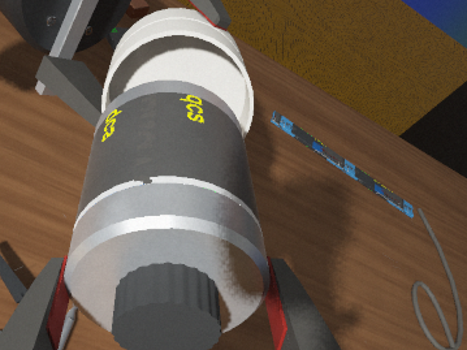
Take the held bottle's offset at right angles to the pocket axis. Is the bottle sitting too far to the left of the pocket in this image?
Yes
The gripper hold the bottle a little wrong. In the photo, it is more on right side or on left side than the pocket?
Left side
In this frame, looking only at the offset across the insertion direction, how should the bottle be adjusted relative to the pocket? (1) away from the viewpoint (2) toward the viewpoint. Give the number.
2
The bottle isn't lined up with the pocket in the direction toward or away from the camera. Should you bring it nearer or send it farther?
Nearer
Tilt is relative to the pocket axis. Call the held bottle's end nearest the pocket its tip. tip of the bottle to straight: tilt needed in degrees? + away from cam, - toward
+5.2°
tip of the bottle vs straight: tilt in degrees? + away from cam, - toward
-5.2°
